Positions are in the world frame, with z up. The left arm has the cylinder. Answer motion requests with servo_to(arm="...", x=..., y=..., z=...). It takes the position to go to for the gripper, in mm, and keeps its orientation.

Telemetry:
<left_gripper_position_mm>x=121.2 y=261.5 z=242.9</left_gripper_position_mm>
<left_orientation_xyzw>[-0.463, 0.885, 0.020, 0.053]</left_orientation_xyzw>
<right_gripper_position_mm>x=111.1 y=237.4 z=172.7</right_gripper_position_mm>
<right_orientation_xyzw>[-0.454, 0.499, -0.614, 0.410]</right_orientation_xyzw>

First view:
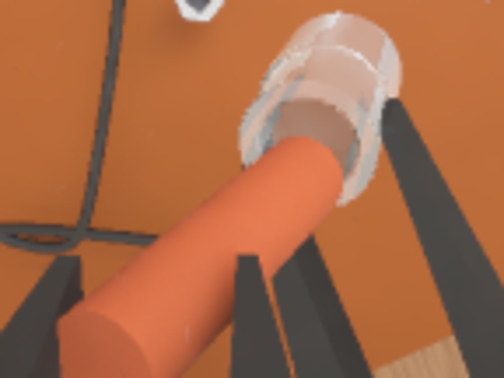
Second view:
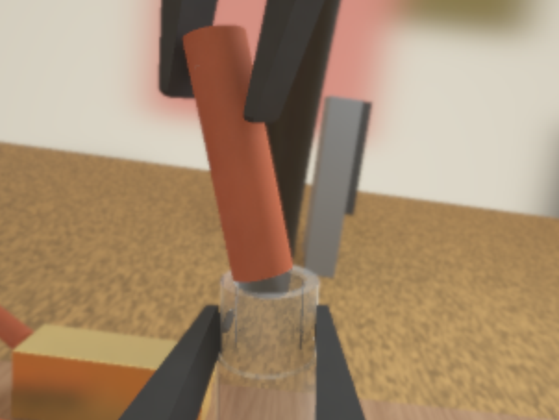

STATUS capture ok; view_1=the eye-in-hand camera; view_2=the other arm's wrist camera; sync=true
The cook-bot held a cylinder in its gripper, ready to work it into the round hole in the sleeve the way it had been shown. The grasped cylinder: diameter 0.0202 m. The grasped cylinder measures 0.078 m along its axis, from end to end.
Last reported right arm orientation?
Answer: [-0.454, 0.499, -0.614, 0.410]
